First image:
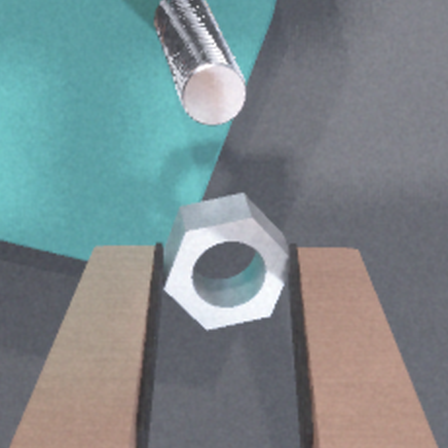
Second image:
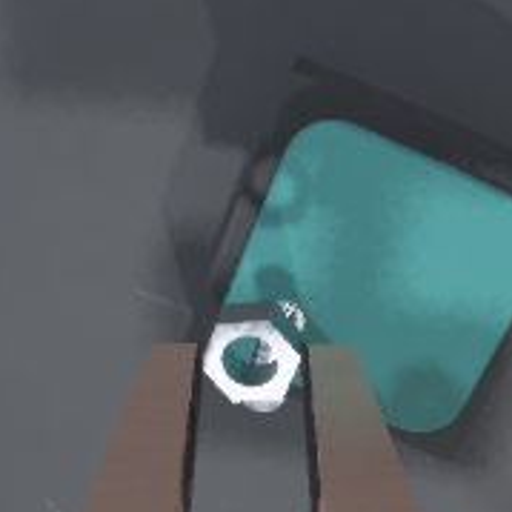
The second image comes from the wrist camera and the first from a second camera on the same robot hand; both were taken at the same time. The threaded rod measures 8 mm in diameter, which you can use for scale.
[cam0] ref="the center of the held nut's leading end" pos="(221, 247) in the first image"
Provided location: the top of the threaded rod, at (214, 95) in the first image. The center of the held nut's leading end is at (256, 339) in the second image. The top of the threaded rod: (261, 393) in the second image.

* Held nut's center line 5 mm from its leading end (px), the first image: (226, 267)
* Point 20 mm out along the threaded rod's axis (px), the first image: (244, 168)
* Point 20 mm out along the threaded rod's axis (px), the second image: (239, 460)
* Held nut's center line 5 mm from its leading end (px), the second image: (251, 355)
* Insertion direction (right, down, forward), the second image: [0.18, -0.50, 0.85]
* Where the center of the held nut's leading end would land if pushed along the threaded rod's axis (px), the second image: (266, 312)
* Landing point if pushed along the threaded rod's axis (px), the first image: (208, 210)

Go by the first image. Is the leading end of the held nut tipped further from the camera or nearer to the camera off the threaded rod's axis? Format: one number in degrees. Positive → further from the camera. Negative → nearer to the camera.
2

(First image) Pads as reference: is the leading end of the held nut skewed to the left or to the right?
Left

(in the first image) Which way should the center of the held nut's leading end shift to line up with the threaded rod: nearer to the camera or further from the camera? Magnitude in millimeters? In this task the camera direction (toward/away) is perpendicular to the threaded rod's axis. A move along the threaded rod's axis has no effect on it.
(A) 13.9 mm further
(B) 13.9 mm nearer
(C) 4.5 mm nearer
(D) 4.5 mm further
B

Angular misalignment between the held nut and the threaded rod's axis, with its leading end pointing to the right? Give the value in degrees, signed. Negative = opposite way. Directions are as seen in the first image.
1

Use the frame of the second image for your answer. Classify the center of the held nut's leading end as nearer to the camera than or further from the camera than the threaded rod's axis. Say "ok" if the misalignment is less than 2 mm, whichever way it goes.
Nearer

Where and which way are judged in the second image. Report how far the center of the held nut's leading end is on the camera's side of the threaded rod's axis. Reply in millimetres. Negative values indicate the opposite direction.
14.5
